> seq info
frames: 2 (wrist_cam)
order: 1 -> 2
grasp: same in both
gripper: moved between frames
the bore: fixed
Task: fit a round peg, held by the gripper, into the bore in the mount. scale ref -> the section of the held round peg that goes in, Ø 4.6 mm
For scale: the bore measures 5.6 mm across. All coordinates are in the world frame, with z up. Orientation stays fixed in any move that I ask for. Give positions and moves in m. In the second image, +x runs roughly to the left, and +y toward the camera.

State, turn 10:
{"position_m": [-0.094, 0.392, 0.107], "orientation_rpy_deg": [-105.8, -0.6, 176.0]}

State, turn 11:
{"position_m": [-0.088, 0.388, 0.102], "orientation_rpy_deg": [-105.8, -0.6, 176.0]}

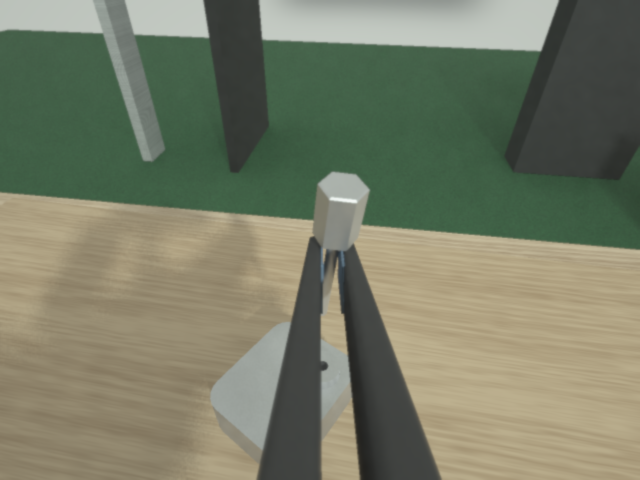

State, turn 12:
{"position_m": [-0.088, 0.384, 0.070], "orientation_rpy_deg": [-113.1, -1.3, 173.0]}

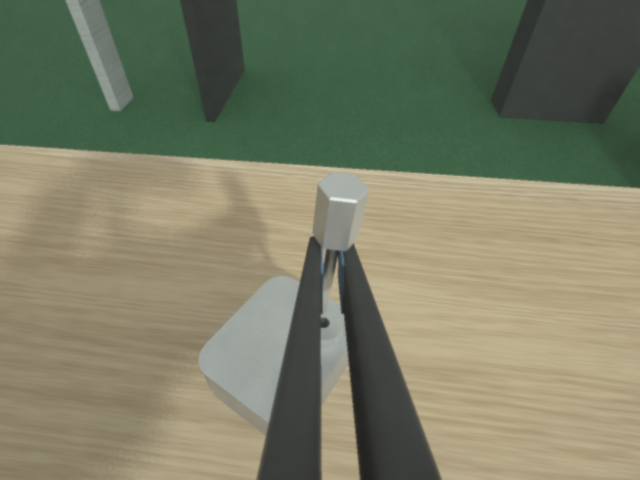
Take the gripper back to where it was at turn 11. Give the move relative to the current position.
[0.000, 0.004, 0.032]
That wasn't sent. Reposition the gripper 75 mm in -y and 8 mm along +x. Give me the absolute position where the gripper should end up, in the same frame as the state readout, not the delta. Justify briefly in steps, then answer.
Now at [-0.088, 0.384, 0.070]
Move by [0.008, -0.075, 0.000]
x: -0.088 + 0.008 = -0.080
y: 0.384 - 0.075 = 0.309
z: 0.070 + 0.000 = 0.070
Answer: [-0.080, 0.309, 0.070]
